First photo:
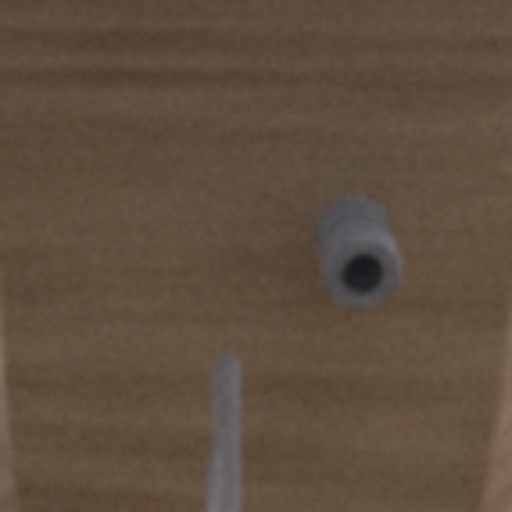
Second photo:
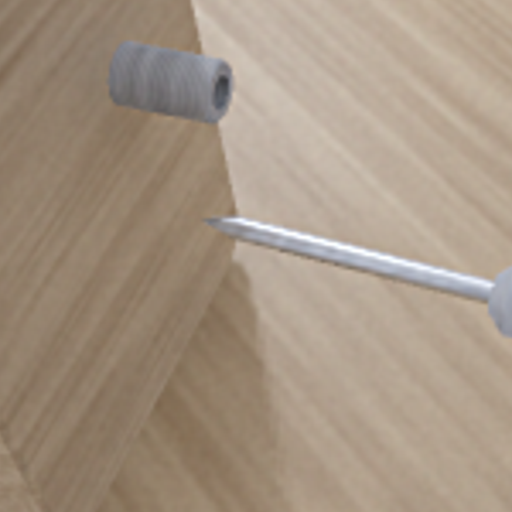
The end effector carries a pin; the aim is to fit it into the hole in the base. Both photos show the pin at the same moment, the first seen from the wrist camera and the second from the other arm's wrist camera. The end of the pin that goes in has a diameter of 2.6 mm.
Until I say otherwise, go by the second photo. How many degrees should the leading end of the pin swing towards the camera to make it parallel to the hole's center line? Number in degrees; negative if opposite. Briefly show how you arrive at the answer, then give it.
If it were straight, the pin would be seen about 67° from end-on
It's seen about 69° from end-on
Its tail end leans 69 - 67 = 2° farther from the camera, so its leading end points closer to the camera
=> -2

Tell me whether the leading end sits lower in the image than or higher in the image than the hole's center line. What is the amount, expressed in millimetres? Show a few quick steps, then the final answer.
Leading end at (203, 219), hole at (221, 92)
Gap along the axis ≈ 2.2 mm
Pushed straight in, it lands at (184, 215)
Its miss has a component of 127.7 px down in the image
Scale that way ≈ 8.96 px/mm
Offset = 127.7 / 8.96 = 14.3 mm
=> 14.3 mm lower

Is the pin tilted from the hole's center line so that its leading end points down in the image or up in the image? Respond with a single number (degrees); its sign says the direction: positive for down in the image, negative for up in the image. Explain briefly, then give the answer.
Leading end at (203, 219)
30 mm back along its center line: (463, 286)
If it were straight, that would be at (464, 276)
The difference has a component of 10.1 px down in the image
At about 9.4 px/mm, that's 10.1 / 9.4 = 1.1 mm
Its tail end leans asin(1.1 / 30) = 2° that way, so its leading end points up in the image
=> -2
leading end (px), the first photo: (227, 350)
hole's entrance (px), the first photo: (362, 274)
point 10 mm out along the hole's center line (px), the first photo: (373, 316)
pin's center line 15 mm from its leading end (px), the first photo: (225, 429)
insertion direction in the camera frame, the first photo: [0.04, -0.52, 0.85]
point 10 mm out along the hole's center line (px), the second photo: (304, 108)
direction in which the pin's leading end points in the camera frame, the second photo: [-0.96, -0.24, 0.16]
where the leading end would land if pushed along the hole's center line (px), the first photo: (227, 340)
